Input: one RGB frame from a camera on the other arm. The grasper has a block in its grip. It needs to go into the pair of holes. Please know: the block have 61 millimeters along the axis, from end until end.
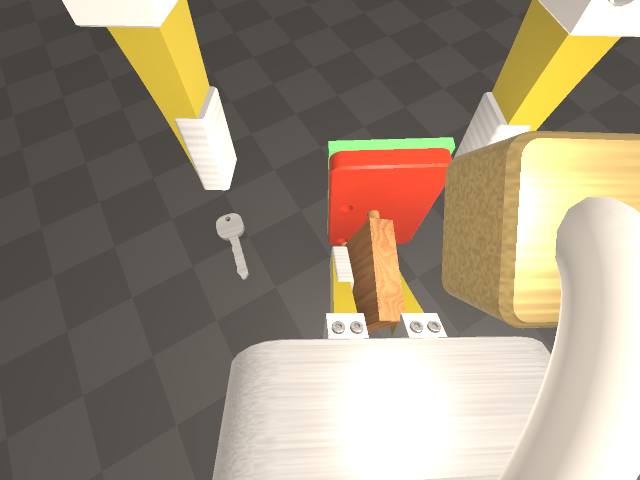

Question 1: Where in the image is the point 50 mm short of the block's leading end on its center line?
[364, 310]
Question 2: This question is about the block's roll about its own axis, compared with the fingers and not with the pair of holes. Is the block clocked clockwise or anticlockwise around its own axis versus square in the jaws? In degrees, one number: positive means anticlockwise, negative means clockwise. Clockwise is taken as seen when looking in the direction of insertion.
-10
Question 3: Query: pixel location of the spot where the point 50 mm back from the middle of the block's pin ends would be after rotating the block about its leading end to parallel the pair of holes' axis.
[364, 310]
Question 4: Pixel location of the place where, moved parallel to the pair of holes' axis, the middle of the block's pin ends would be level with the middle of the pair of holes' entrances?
[357, 226]
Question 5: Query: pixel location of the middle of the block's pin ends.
[357, 229]
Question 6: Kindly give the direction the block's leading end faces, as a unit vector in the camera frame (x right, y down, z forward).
[-0.02, -0.92, 0.40]
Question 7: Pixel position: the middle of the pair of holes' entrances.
[344, 226]
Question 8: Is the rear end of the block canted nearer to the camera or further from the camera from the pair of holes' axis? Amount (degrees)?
0 degrees
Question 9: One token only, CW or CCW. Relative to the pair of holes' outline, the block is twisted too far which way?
CW
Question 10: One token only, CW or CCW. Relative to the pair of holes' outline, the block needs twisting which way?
CCW
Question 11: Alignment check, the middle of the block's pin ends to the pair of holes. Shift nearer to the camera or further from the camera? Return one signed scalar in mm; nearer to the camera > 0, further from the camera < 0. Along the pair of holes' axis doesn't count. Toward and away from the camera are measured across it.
2
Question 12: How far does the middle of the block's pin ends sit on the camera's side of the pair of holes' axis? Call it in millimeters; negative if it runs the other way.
-2
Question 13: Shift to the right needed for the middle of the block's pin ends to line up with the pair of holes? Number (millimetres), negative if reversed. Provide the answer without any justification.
-8
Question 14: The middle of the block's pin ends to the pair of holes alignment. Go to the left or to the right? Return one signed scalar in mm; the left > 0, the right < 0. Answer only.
8
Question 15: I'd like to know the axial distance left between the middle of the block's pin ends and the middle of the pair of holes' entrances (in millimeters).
2 mm
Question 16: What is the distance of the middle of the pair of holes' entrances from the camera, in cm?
19.5 cm
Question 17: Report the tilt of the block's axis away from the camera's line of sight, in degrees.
65 degrees
